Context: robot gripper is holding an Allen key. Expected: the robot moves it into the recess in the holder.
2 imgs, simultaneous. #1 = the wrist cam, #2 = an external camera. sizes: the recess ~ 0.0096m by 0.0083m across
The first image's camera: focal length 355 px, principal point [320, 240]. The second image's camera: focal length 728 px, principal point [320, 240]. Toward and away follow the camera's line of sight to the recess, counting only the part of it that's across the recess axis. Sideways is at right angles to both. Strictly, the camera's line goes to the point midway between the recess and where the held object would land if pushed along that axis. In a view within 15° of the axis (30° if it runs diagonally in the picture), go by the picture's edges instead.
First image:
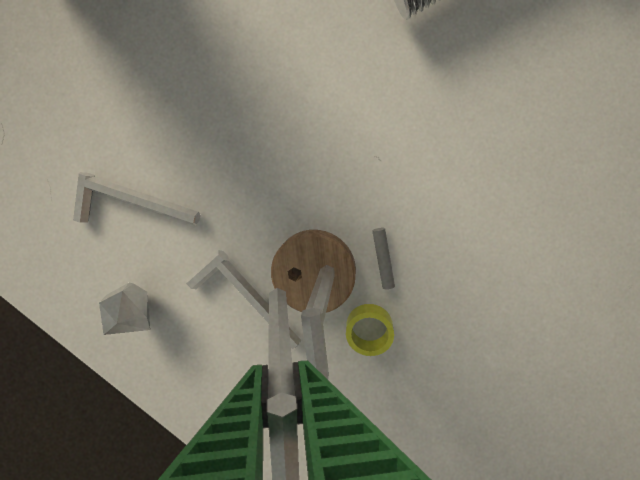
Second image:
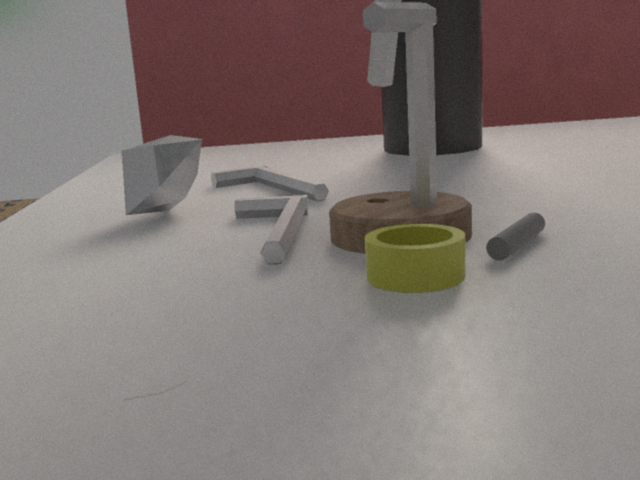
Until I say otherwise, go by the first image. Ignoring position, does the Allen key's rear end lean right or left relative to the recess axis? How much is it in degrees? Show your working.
Tip at [277, 295]
50 mm back along its center line: [280, 360]
If it were straight, that would be at [244, 351]
The difference has a component of 35.4 px right
At about 2.82 px/mm, that's 35.4 / 2.82 = 12.6 mm
Its rear end leans asin(12.6 / 50) = 15° that way, so its tip points left
Answer: 15° right
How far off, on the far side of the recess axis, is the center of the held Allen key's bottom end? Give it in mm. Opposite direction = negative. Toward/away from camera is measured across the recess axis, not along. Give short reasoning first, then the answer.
The first image: tip at [277, 295], recess at [294, 274]
The second image: tip at [379, 83], recess at [378, 200]
Let g be the gap along the axis, d the offset away from the first image's camera, and s the offset to the right in the first image
s ≈ -2.3 mm
In the first image it looks 13.1 mm out along the axis: 0.38 g + 0.92 d + 0.01 s = 13.1
In the second image it looks 42.7 mm out along the axis: 0.98 g - 0.07 d - 0.19 s = 42.7
Solving: g = 42.9 mm, d = -3.4 mm
Answer: -3.4
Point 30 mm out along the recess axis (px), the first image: [284, 293]
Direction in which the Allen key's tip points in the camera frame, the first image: [-0.13, -0.31, 0.94]
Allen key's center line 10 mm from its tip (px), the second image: [382, 56]
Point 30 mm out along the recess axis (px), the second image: [374, 120]
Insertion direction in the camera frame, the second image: [0.06, 0.97, 0.25]
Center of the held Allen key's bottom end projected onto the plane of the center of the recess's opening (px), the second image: [384, 198]
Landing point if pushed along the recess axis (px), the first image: [294, 268]
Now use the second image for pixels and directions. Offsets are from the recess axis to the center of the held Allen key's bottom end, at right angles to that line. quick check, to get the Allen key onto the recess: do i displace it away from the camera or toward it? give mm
toward the camera, 3.3 mm
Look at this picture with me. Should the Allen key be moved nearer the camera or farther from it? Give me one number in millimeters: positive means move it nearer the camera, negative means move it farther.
+3.3 mm
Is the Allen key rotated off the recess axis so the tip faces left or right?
Left
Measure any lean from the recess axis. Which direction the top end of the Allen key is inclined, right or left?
It is inclined to the right.
